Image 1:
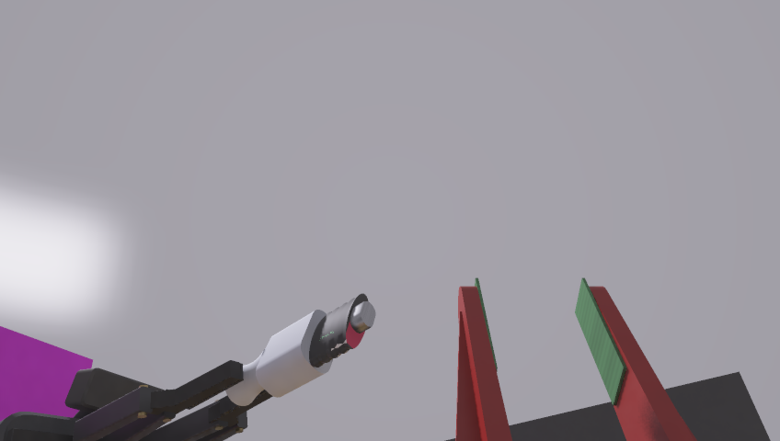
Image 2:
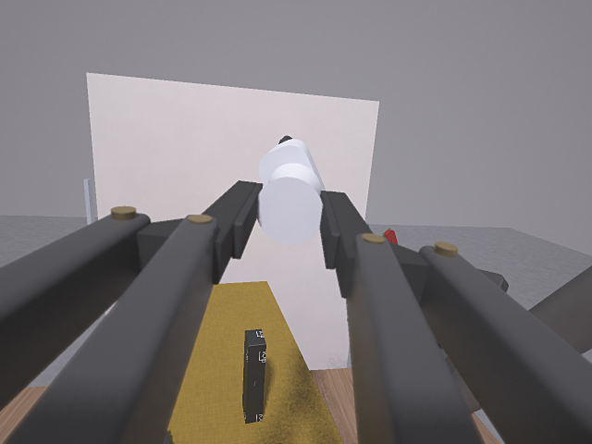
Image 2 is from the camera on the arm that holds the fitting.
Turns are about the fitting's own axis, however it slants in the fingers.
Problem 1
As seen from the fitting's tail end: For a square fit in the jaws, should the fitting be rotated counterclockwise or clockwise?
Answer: clockwise
